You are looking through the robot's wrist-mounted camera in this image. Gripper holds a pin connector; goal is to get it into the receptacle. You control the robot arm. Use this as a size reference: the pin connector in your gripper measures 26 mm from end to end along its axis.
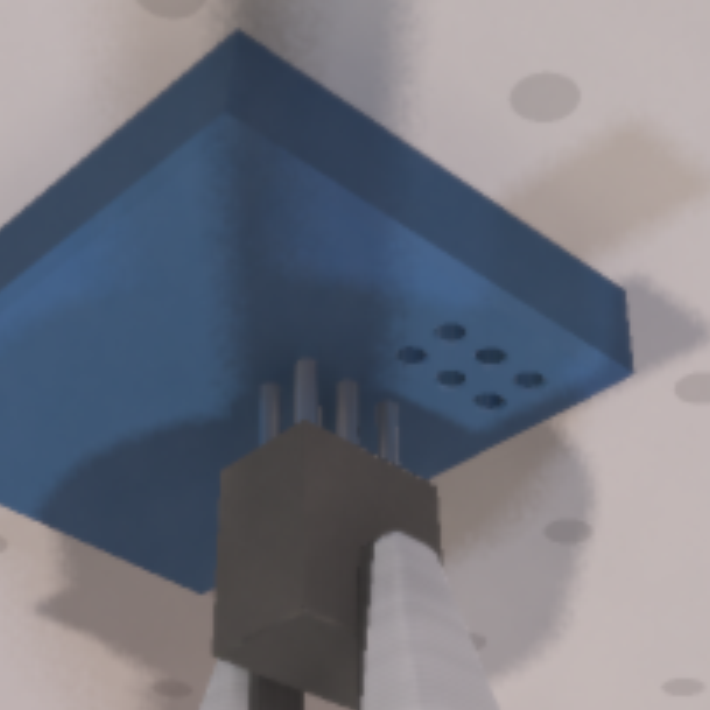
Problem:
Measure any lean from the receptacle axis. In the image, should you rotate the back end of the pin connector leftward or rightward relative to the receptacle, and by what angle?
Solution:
Leftward, 4°
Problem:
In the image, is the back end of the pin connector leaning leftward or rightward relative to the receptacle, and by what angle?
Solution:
Rightward, 4°
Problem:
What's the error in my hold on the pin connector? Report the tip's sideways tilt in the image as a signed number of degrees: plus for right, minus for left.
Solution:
-4°
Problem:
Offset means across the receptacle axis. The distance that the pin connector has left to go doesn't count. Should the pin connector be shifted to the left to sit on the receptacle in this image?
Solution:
No
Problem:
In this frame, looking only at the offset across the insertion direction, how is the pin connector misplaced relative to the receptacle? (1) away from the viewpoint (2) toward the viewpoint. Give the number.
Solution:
1
